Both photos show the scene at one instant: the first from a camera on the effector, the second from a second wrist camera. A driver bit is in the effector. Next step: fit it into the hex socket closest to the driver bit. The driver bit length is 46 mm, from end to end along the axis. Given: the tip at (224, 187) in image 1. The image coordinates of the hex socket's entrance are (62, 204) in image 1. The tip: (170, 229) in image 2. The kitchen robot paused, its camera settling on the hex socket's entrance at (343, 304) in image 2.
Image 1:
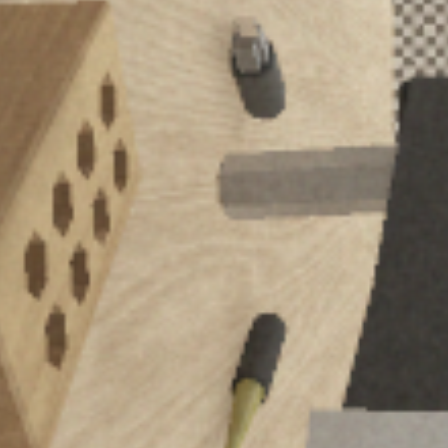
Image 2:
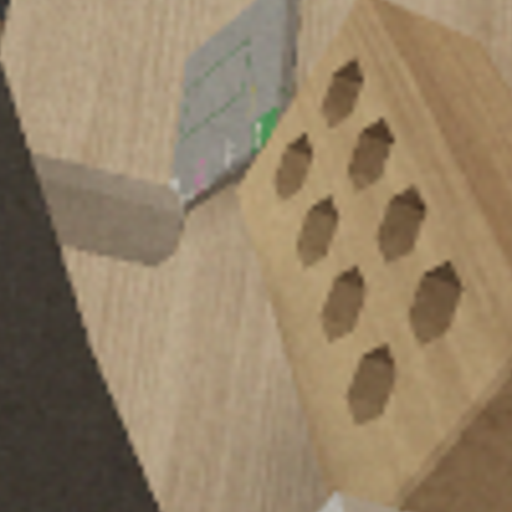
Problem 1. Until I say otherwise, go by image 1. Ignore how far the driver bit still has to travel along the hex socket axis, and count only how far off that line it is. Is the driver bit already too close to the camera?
No

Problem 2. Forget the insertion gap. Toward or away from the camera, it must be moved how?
Toward the camera

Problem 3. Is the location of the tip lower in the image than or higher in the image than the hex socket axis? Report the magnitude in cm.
0.21 cm higher

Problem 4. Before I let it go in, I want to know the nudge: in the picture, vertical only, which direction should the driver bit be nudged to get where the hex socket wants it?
Down

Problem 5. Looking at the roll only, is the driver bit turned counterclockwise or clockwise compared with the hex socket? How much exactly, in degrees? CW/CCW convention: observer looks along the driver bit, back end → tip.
0°

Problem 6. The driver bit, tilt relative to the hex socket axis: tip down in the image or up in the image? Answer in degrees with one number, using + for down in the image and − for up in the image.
2

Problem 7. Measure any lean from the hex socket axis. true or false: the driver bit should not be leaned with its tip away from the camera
true

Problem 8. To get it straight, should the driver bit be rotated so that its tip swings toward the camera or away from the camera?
Toward the camera
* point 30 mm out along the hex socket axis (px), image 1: (282, 202)
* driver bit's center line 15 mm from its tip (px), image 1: (335, 181)
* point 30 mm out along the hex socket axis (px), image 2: (107, 224)
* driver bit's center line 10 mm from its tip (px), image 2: (85, 208)
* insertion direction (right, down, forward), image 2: [0.92, 0.32, 0.23]
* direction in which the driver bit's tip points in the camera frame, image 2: [0.94, 0.24, 0.22]
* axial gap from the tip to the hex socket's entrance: 2.18 cm
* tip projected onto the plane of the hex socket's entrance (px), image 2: (335, 285)
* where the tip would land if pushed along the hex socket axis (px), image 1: (68, 188)
